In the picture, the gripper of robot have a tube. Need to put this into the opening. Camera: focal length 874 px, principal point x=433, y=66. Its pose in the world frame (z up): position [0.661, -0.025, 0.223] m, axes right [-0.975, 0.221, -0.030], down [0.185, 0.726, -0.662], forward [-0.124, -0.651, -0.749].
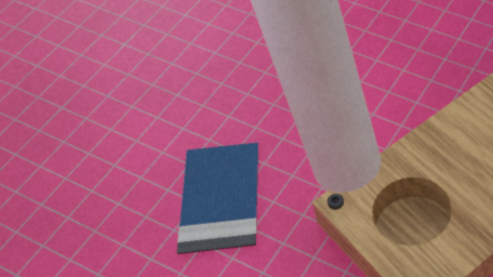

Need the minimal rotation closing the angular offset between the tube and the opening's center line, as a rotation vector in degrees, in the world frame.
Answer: [-5, -5, 0]

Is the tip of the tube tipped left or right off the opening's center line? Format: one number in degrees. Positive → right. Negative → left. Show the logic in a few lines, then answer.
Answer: Tip at x=347, y=164
50 mm back along its center line: x=308, y=42
If it were straight, that would be at x=326, y=50
The difference has a component of 17.3 px left
At about 3.94 px/mm, that's 17.3 / 3.94 = 4.4 mm
Its top leans asin(4.4 / 50) = 5° that way, so its tip points right
Answer: 5

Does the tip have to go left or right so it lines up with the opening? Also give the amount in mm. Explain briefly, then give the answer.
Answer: Tip at x=347, y=164, opening at x=411, y=210
Gap along the axis ≈ 28.2 mm
Pushed straight in, it lands at x=356, y=215
Its miss has a component of 55.6 px left
Scale that way ≈ 3.12 px/mm
Offset = 55.6 / 3.12 = 17.8 mm
Answer: Right, 17.8 mm

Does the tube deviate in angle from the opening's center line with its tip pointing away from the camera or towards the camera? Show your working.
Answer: Tip at x=347, y=164
50 mm back along its center line: x=308, y=42
If it were straight, that would be at x=326, y=50
The difference has a component of 11.1 px away from the camera
At about 2.84 px/mm, that's 11.1 / 2.84 = 3.9 mm
Its top leans asin(3.9 / 50) = 4° that way, so its tip points towards the camera
Answer: Towards

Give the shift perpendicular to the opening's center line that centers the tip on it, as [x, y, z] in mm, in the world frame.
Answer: [-17.7, 2.3, 0.0]

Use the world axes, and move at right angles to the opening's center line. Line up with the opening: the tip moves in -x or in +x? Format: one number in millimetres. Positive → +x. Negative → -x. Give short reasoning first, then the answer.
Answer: Move right ≈ 17.8 mm, along [-1.00, 0.07, 0.00]
Move away from the camera ≈ -1.1 mm, along [-0.07, -1.00, 0.00]
x: 17.8 × -1.0 + -1.1 × -0.07 = -17.7 mm
Answer: -17.7
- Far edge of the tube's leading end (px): x=344, y=139
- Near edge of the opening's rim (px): x=417, y=244
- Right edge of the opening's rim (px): x=451, y=204
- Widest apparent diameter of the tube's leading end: 69 px
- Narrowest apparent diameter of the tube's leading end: 52 px
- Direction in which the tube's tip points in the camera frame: [0.13, 0.70, 0.70]
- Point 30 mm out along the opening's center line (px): x=406, y=155
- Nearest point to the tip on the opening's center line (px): x=407, y=159
